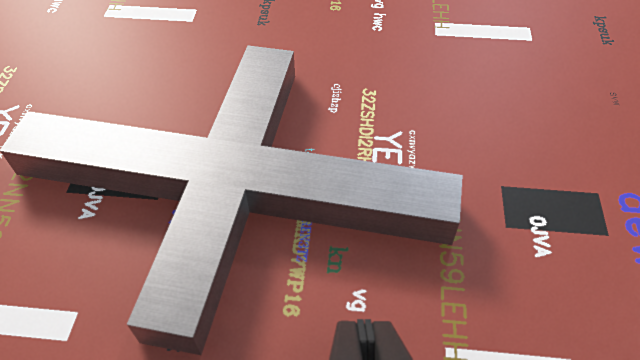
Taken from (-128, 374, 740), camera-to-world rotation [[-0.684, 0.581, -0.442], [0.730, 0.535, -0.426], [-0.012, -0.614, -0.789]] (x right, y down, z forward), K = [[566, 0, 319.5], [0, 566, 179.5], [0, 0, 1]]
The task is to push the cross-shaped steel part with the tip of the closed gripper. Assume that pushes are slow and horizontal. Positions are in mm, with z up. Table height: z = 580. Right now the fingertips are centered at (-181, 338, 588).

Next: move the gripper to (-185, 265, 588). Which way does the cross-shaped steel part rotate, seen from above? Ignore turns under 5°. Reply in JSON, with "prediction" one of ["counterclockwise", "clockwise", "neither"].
{"prediction": "clockwise"}
